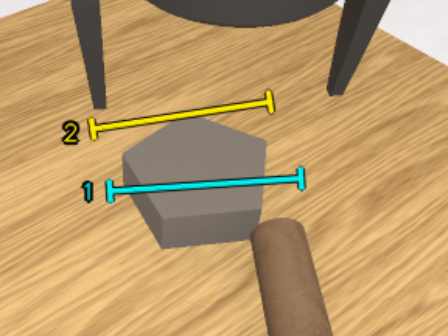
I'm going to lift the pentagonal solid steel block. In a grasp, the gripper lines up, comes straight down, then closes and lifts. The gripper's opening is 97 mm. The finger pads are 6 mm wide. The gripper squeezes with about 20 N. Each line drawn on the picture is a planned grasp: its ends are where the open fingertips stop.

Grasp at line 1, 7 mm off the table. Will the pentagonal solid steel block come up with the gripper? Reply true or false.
true
